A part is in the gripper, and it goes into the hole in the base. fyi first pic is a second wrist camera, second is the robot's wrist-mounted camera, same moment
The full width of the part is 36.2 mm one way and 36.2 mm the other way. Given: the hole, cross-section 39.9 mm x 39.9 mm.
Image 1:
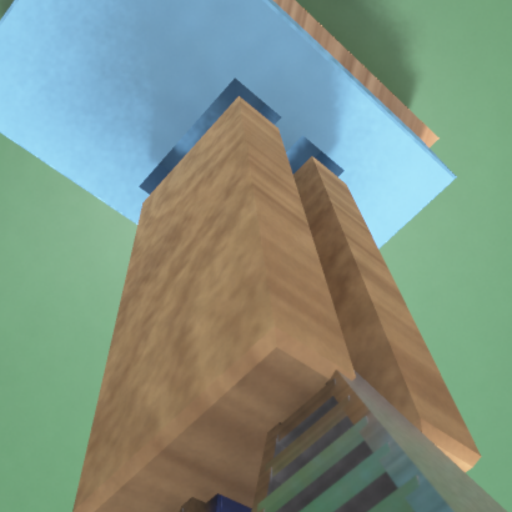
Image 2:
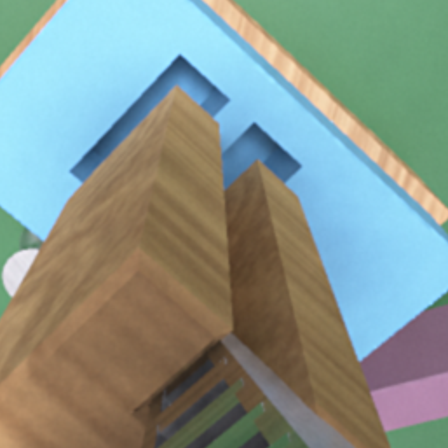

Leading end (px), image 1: (245, 191)
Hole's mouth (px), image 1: (242, 178)
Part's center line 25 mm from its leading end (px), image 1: (253, 248)
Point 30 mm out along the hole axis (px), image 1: (247, 236)
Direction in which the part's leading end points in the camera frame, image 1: [-0.11, -0.43, 0.90]
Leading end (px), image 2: (181, 195)
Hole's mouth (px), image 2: (184, 168)
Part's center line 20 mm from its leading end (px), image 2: (177, 235)
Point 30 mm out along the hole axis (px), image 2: (182, 226)
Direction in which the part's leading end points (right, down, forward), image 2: [0.08, -0.24, 0.97]
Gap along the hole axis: 11.3 mm
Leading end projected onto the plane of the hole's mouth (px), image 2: (182, 176)
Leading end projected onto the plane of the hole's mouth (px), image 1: (244, 172)
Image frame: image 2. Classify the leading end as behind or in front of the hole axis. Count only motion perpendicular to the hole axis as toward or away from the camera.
Behind
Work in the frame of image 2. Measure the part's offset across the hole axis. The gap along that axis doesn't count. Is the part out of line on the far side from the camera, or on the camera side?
On the far side from the camera, 1.9 mm.
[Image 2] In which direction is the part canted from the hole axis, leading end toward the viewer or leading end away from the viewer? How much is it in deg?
2.0° away
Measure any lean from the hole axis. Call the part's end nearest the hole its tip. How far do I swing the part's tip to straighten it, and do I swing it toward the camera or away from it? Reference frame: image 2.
2.0°, toward the camera
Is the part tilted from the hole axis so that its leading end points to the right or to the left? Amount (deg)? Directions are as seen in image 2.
1.4° right
